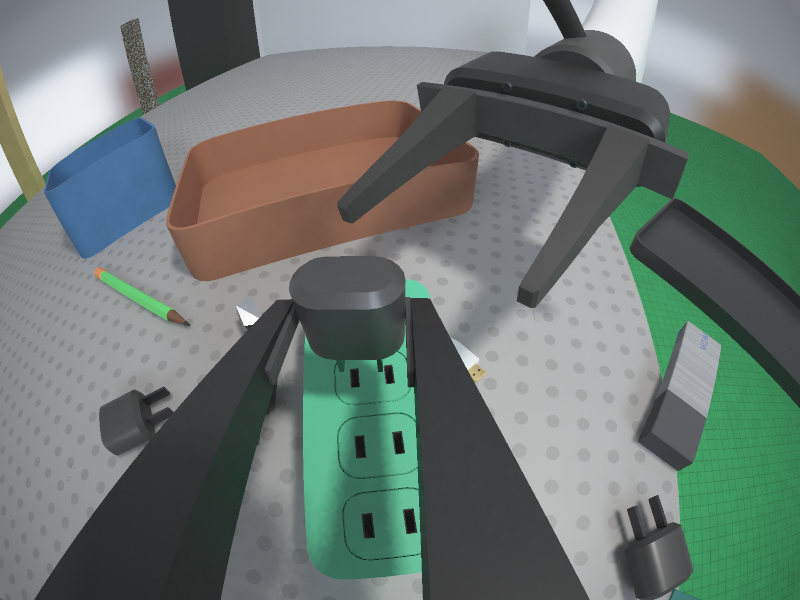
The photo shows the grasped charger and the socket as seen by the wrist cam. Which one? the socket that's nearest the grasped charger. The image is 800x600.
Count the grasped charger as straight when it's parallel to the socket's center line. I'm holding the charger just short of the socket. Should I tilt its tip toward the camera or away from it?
Toward the camera.
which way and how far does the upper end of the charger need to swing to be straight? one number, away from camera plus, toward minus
+2°
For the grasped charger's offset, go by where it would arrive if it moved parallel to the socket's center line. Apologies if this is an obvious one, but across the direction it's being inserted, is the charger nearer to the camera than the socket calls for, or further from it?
nearer
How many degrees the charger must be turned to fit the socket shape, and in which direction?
7° counterclockwise
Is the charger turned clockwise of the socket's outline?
Yes.
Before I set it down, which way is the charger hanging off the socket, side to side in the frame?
Left
